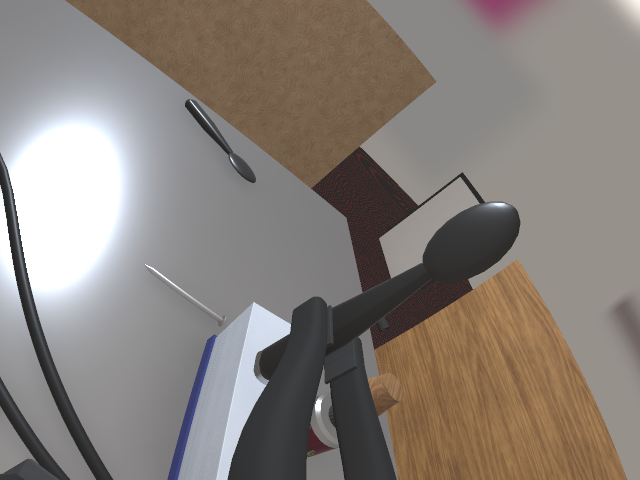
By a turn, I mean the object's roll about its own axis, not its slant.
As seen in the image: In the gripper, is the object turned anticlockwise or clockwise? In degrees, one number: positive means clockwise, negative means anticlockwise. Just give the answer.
-23.9

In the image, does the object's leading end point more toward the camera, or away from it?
Away
